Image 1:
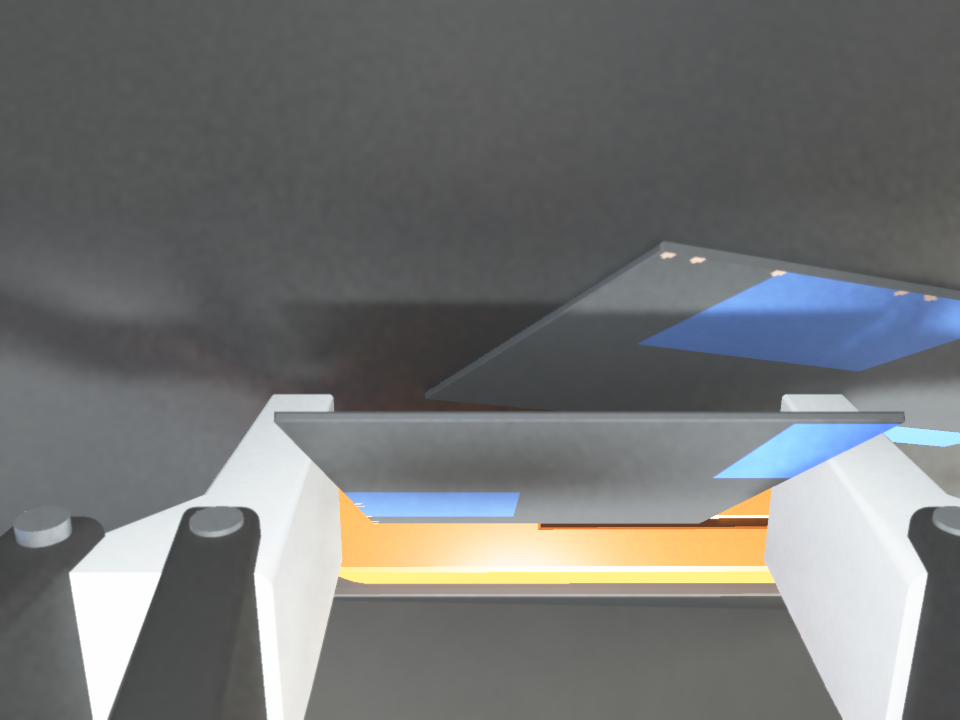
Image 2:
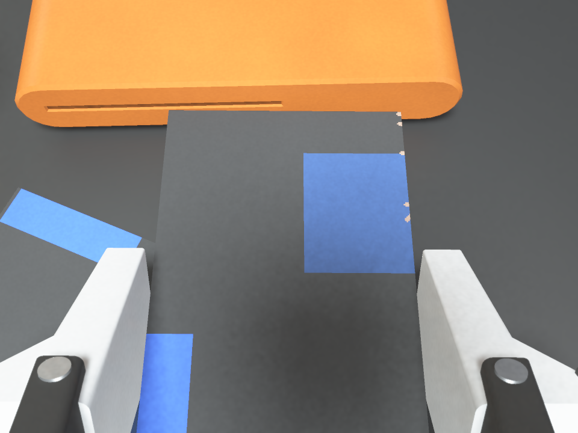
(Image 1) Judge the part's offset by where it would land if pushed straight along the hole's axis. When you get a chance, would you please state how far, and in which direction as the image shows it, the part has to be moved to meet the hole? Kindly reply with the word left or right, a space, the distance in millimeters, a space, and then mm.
right 28.0 mm
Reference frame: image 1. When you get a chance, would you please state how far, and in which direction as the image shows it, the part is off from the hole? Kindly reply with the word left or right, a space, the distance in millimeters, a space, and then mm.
left 28.0 mm
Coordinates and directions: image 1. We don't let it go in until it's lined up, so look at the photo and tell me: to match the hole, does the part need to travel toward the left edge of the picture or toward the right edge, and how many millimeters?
Toward the right edge, 28.0 mm
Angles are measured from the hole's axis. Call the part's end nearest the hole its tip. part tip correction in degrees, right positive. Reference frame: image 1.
2
